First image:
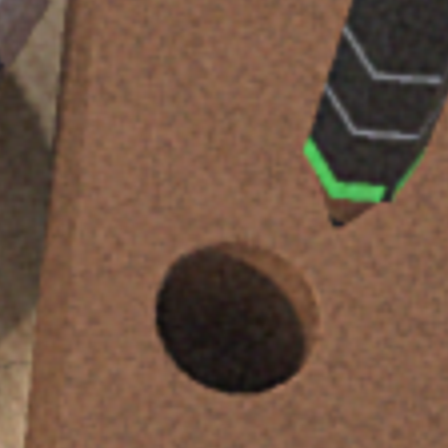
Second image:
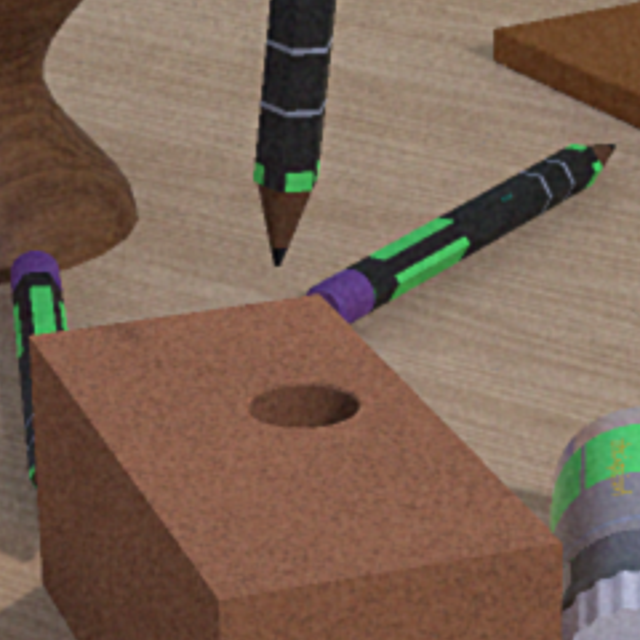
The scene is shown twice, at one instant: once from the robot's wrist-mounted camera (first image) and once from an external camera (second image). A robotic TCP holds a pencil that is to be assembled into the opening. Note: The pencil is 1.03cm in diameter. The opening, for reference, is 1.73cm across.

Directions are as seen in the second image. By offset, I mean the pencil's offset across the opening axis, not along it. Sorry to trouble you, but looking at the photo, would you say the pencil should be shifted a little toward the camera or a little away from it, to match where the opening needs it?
away
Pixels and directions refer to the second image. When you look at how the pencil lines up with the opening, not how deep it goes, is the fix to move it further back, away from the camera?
Yes
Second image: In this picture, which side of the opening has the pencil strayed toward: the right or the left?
It has strayed toward the left.
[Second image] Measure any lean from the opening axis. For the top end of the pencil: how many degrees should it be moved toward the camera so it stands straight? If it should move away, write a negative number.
-5°
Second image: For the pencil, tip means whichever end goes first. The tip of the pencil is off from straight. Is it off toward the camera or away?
away
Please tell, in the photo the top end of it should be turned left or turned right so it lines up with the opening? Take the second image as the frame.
left
